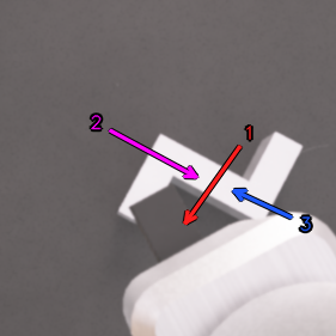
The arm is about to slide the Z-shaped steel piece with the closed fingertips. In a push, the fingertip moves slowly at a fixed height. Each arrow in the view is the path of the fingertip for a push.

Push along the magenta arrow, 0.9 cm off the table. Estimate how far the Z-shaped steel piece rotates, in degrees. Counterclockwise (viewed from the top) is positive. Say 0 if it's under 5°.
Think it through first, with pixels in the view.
The push goes from (110, 130) to (195, 176).
In the view, it goes mostly right.
The center of mass is at (206, 181).
The push's line passes through the center of mass.
Pushing right, through the center of mass, slides it with almost no turn.
Answer: 0
